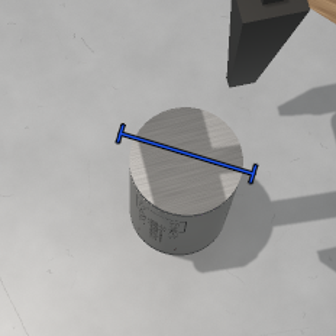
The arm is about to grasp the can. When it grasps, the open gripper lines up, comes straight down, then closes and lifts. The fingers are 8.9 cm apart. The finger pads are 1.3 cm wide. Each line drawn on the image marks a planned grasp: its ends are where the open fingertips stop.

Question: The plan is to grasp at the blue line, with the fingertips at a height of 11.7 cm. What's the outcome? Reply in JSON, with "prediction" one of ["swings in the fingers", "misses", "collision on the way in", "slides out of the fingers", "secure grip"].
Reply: {"prediction": "misses"}
